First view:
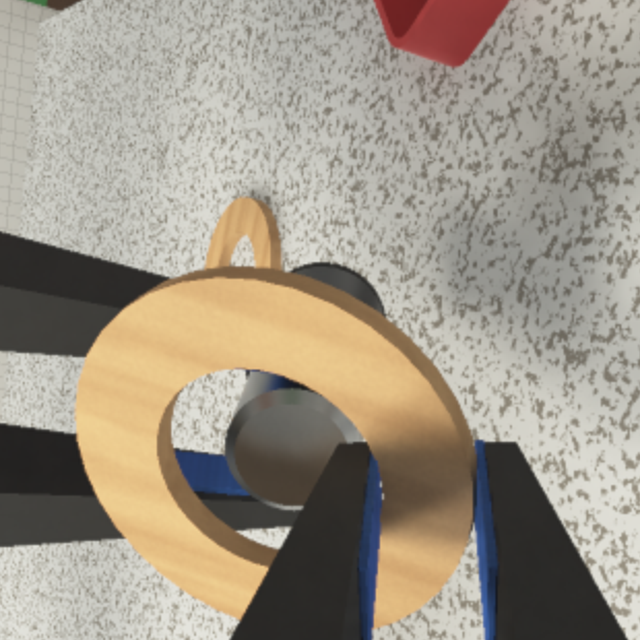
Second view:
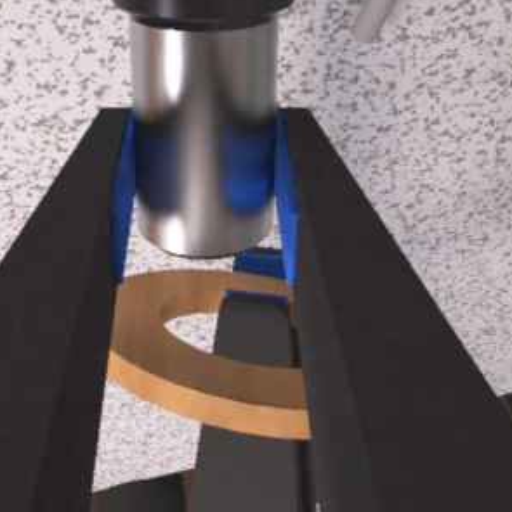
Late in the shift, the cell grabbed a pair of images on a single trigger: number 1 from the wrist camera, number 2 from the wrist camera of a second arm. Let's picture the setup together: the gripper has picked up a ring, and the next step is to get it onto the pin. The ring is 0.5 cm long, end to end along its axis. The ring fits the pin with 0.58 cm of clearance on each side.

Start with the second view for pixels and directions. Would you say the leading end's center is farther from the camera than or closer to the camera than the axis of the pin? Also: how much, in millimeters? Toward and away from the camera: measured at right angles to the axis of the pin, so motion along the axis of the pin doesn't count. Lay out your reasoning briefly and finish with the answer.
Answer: The second view: leading end at [255, 325], pin at [205, 230]
The first view: leading end at [279, 459], pin at [292, 456]
Let g be the gap along the axis, d the offset away from the second view's camera, and s the offset to the right in the second view
s ≈ 9.1 mm
In the second view it looks 17.0 mm out along the axis: 0.88 g - 0.48 d + 0.02 s = 17.0
In the first view it looks -1.7 mm across the axis (right is positive): 0.99 d - 0.12 s = -1.7
Solving: g = 18.8 mm, d = -0.6 mm
Answer: closer, 0.6 mm
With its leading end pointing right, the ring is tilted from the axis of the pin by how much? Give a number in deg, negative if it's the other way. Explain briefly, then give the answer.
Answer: Leading end at [255, 325]
10 mm back along its center line: [247, 377]
If it were straight, that would be at [254, 370]
The difference has a component of 7.6 px left
At about 5.41 px/mm, that's 7.6 / 5.41 = 1.4 mm
Its rear end leans asin(1.4 / 10) = 8° that way, so its leading end points right
Answer: 8
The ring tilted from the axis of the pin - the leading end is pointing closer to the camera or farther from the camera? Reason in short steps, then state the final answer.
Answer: Leading end at [255, 325]
10 mm back along its center line: [247, 377]
If it were straight, that would be at [254, 370]
The difference has a component of 8.7 px closer to the camera
At about 3.54 px/mm, that's 8.7 / 3.54 = 2.5 mm
Its rear end leans asin(2.5 / 10) = 14° that way, so its leading end points farther from the camera
Answer: farther
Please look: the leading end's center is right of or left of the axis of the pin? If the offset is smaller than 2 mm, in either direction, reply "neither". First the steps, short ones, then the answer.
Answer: Leading end at [255, 325], pin at [205, 230]
Gap along the axis ≈ 18.9 mm
Pushed straight on, it lands at [257, 233]
Its miss has a component of 52.2 px right
Scale that way ≈ 5.71 px/mm
Offset = 52.2 / 5.71 = 9.1 mm
Answer: right
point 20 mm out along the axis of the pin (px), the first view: [277, 514]
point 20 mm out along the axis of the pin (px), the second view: [205, 327]
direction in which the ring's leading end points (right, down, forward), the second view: [0.14, -0.99, -0.09]
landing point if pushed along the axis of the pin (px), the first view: [293, 408]
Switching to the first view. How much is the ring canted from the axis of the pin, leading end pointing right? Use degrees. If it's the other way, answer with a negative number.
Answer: 13
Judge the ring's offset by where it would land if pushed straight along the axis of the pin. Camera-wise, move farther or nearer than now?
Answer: Farther
